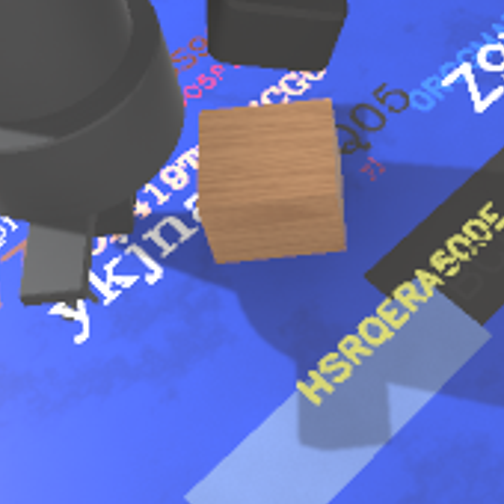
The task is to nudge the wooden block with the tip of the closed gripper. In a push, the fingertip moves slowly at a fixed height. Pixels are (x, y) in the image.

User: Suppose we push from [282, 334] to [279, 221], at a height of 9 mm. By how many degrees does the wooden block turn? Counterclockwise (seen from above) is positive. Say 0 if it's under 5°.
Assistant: 0

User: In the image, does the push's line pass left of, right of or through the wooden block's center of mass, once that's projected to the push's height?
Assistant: Through it

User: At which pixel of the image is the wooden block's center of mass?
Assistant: [273, 181]
